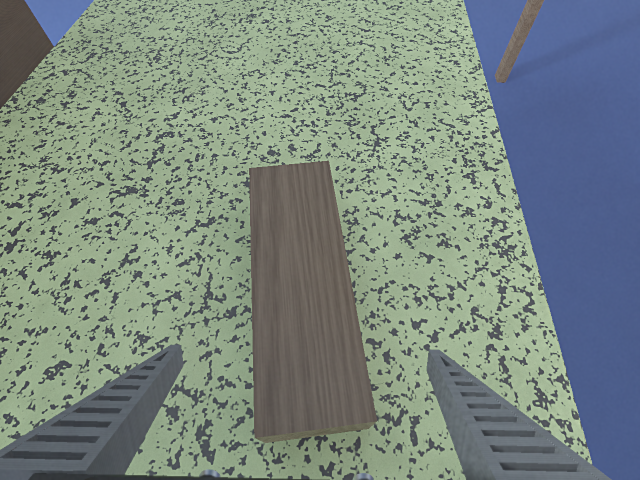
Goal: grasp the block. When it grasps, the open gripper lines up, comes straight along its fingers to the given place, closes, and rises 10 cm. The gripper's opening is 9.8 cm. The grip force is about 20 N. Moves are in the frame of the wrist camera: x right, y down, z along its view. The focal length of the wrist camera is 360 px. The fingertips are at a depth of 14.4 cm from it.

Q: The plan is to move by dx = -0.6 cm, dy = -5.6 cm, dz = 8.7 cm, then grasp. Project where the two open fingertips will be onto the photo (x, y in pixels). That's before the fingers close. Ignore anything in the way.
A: [225, 225] and [378, 227]

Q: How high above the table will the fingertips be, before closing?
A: 5.5 cm

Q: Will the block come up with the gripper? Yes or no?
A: No

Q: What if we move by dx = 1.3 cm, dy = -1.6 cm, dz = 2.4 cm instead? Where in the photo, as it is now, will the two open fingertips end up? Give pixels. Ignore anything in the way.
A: [229, 305] and [439, 308]

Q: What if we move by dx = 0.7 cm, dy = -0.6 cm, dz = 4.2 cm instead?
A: [226, 317] and [416, 320]

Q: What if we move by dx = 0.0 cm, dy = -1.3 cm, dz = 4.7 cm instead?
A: [216, 302] and [400, 305]

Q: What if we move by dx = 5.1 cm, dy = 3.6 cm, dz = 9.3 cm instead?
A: [312, 364] and [461, 367]

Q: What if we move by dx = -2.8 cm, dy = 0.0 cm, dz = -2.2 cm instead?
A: [73, 376] and [362, 382]

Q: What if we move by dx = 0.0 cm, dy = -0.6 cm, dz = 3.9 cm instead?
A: [211, 319] and [404, 322]

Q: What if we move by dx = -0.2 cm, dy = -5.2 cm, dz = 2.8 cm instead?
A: [200, 227] and [405, 230]

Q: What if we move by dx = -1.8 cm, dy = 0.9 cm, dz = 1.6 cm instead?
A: [155, 363] and [376, 368]
